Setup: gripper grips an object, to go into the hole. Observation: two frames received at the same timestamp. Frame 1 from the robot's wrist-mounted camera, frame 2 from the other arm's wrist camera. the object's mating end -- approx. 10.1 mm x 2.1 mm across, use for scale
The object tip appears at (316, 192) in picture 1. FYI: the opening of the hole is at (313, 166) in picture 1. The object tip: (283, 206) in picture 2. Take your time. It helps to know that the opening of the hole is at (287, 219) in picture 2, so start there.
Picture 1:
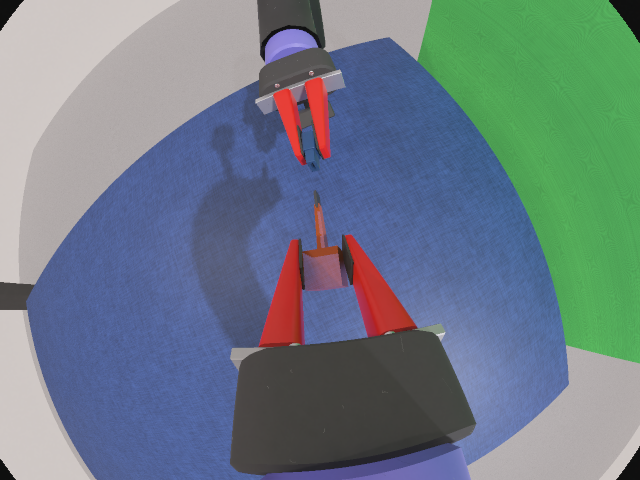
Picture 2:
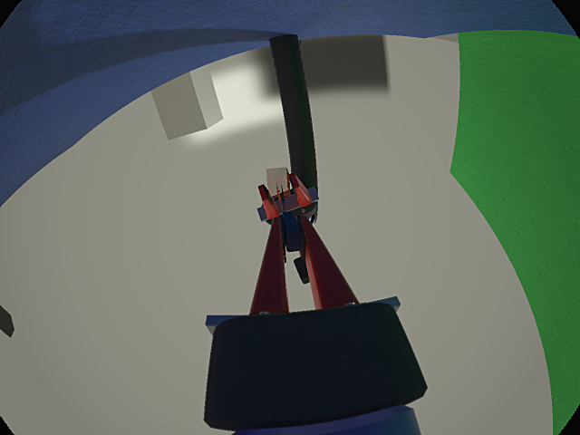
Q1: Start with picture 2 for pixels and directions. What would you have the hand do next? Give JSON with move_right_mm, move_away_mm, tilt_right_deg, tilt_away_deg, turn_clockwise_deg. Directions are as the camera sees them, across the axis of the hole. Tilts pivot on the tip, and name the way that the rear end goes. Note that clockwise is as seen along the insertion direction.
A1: {"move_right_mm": 0.0, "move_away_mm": 0.0, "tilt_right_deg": -1, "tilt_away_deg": 0, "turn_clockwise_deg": -1}
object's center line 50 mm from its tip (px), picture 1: (324, 262)
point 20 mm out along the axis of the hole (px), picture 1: (315, 189)
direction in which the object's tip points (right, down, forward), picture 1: [-0.11, -0.97, 0.24]
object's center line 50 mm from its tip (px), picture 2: (278, 183)
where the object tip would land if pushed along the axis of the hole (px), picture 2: (287, 219)
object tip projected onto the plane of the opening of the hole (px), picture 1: (313, 166)
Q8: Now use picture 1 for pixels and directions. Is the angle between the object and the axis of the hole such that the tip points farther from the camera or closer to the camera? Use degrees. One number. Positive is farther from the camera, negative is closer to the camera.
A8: 0
